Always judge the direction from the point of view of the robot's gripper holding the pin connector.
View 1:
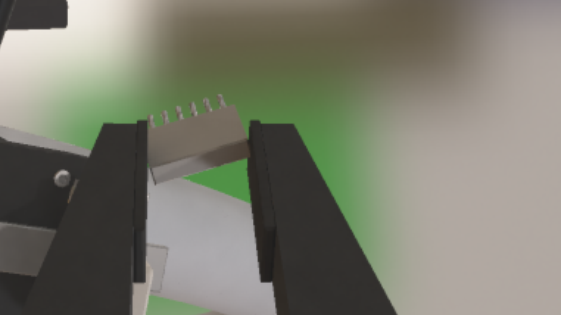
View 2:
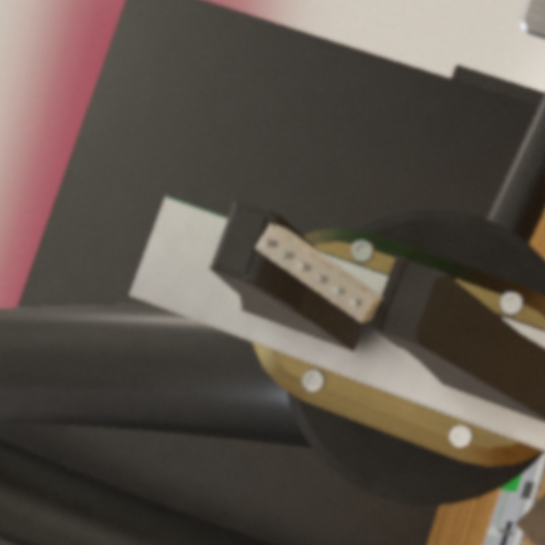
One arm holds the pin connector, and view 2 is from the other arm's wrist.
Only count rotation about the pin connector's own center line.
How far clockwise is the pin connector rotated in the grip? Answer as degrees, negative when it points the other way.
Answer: -15
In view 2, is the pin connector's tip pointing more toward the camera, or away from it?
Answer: toward
